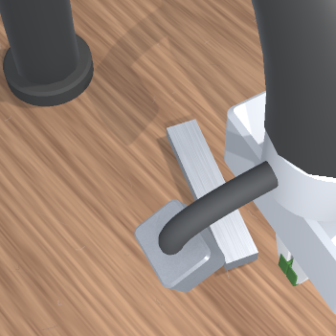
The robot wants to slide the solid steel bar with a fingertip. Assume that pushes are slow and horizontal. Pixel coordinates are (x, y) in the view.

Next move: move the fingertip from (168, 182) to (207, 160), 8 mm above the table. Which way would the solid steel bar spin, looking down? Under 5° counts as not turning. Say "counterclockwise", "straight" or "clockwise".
clockwise
